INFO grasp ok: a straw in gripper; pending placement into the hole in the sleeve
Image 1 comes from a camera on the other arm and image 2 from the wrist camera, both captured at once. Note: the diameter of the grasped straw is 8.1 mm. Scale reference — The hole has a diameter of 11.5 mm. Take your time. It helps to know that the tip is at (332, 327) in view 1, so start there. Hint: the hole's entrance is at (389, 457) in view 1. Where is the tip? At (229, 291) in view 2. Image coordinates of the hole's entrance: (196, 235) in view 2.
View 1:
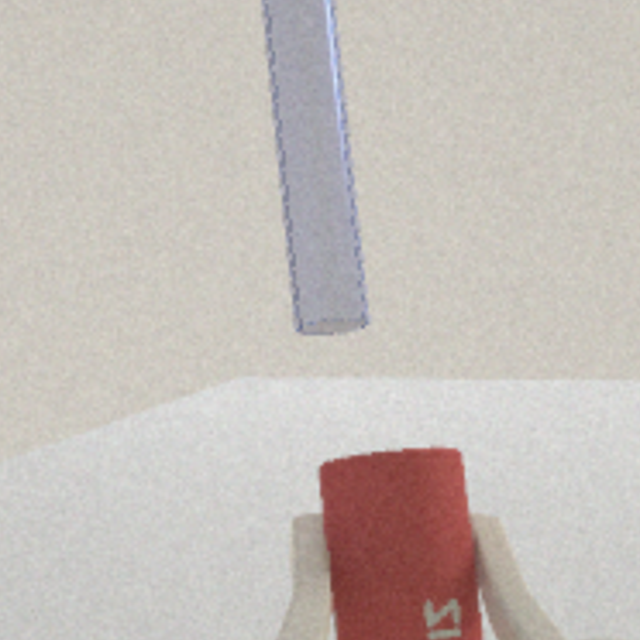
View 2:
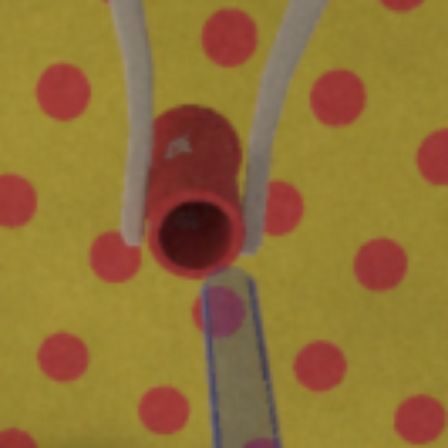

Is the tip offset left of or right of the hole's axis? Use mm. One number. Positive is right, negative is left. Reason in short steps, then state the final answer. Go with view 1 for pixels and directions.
Tip at (332, 327), hole at (389, 457)
Gap along the axis ≈ 14.9 mm
Pushed straight in, it lands at (346, 463)
Its miss has a component of 42.8 px left
Scale that way ≈ 9.48 px/mm
Offset = 42.8 / 9.48 = 4.5 mm
Answer: -4.5
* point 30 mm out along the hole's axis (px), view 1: (359, 183)
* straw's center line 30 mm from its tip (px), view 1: (304, 62)
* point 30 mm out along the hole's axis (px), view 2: (203, 329)
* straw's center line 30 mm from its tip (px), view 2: (242, 401)
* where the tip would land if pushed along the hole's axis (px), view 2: (223, 247)
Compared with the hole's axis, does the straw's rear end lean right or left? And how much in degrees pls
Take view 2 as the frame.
0°
